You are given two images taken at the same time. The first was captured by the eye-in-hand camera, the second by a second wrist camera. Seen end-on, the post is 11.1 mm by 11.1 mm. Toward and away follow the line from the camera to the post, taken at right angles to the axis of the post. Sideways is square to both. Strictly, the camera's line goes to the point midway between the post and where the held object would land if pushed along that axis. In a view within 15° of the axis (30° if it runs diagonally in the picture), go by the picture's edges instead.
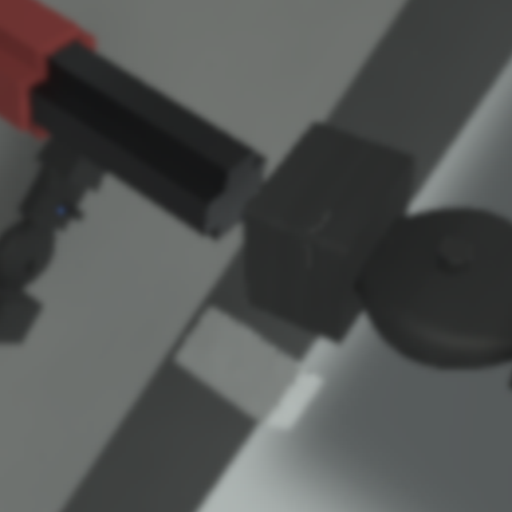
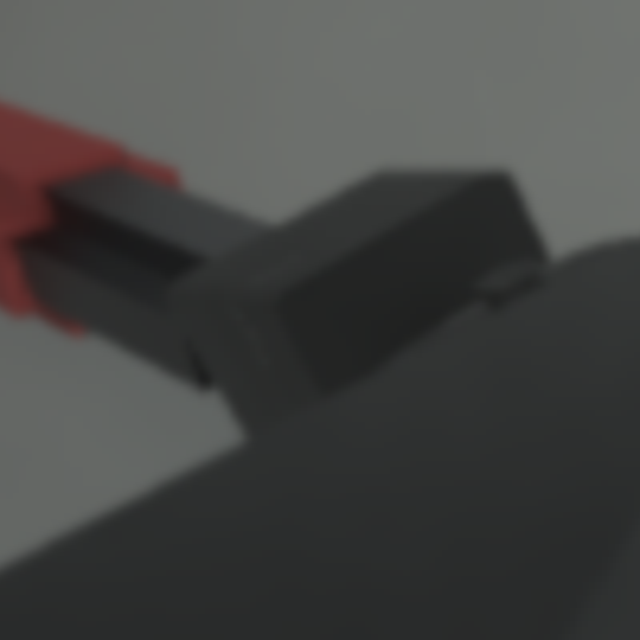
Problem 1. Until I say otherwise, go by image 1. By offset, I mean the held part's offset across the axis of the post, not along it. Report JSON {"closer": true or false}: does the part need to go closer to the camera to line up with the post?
{"closer": true}
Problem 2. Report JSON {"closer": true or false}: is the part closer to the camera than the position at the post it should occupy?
{"closer": false}
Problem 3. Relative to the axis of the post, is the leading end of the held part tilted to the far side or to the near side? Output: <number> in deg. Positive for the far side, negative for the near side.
+2
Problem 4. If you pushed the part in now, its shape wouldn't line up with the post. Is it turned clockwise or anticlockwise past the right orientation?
It's turned anticlockwise past it.
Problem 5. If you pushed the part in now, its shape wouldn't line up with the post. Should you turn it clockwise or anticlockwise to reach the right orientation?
Turn it clockwise.
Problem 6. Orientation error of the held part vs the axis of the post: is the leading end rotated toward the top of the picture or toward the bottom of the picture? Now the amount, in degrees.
10 deg down
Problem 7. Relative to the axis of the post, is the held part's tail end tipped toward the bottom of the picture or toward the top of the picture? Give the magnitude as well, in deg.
10 deg up
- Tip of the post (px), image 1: (236, 197)
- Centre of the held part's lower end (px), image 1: (279, 214)
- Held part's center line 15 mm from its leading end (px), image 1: (399, 263)
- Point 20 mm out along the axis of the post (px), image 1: (380, 289)
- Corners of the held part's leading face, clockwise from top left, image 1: (316, 115), (312, 218), (245, 307), (238, 210)
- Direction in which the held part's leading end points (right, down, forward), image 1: [-0.84, -0.41, 0.36]
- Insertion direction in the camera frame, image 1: [-0.77, -0.56, 0.30]
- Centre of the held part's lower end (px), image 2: (341, 333)
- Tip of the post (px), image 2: (279, 323)
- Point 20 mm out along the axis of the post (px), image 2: (447, 400)
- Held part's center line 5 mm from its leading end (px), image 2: (386, 338)
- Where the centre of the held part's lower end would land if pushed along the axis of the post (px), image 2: (300, 315)
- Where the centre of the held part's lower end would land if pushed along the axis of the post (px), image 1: (243, 191)
